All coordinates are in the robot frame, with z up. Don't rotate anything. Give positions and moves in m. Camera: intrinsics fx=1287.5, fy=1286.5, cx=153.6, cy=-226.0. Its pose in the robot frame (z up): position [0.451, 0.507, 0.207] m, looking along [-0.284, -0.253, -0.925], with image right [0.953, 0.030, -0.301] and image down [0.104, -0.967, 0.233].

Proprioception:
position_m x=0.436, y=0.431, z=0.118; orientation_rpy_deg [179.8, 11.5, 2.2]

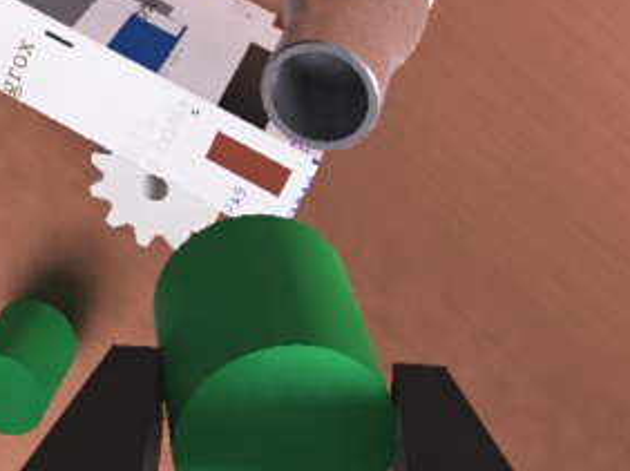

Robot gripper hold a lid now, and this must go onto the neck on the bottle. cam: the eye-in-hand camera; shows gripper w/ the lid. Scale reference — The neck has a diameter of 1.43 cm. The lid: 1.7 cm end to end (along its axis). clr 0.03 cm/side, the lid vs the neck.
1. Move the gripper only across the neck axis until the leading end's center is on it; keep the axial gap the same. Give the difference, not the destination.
x=-0.001, y=0.000, z=0.000
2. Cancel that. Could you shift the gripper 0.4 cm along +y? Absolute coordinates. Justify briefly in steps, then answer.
Now at x=0.436, y=0.431, z=0.118
Move by x=0.000, y=0.004, z=0.000
x: 0.436 + 0.000 = 0.436
y: 0.431 + 0.004 = 0.435
z: 0.118 + 0.000 = 0.118
Answer: x=0.436, y=0.435, z=0.118
